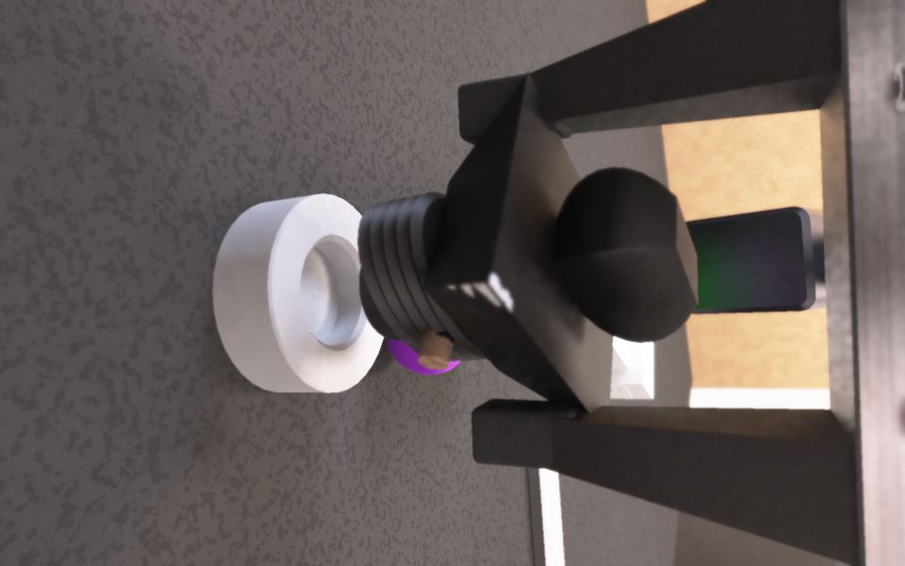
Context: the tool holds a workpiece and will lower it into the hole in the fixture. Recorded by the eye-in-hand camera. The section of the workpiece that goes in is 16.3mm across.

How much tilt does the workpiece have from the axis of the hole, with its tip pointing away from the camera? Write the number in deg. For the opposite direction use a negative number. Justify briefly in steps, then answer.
If it were straight, the workpiece would be seen about 59° from end-on
It's seen about 56° from end-on
Its rear end leans 59 - 56 = 3° towards the camera, so its tip points away from the camera
=> 3

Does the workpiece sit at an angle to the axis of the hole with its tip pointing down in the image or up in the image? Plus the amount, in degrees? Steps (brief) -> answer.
Tip at (388, 290)
30 mm back along its center line: (567, 267)
If it were straight, that would be at (572, 277)
The difference has a component of 10.1 px up in the image
At about 7.19 px/mm, that's 10.1 / 7.19 = 1.4 mm
Its rear end leans asin(1.4 / 30) = 3° that way, so its tip points down in the image
=> 3° down

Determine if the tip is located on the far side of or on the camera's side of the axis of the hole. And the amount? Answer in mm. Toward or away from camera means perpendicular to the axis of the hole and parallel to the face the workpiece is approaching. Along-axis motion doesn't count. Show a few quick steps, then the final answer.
Tip at (388, 290), hole at (337, 292)
Gap along the axis ≈ 8.5 mm
Pushed straight in, it lands at (344, 293)
Its miss has a component of 6.7 px away from the camera
Scale that way ≈ 3.56 px/mm
Offset = 6.7 / 3.56 = 1.9 mm
=> 1.9 mm to the far side

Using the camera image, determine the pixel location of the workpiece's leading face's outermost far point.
(414, 288)

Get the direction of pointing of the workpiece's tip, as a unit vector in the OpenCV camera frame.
[-0.87, 0.11, 0.48]

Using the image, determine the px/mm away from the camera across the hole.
3.6

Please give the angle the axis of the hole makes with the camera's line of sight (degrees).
54

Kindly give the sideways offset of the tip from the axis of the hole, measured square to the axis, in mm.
1.9
